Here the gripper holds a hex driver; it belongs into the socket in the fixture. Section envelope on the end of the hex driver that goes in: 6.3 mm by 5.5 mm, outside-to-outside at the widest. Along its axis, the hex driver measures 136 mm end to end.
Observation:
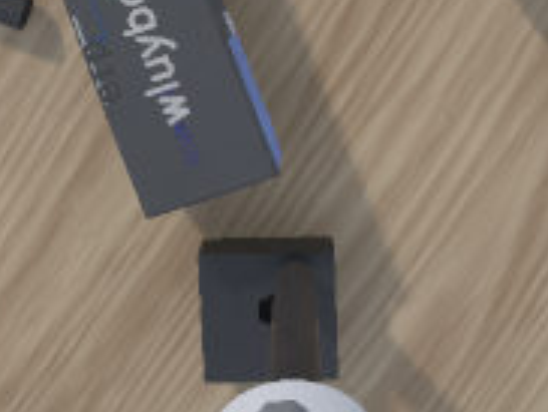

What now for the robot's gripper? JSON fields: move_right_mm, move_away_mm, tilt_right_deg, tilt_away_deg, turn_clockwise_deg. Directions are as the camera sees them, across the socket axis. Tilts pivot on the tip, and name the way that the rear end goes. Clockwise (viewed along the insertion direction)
{"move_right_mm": -2.8, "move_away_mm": 7.1, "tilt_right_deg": 0, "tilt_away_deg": 0, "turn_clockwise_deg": -2}
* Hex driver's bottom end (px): [295, 277]
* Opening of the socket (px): [276, 310]
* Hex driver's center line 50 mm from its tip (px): [294, 405]
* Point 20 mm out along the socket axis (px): [273, 355]
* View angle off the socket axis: 19°
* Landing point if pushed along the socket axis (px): [295, 271]
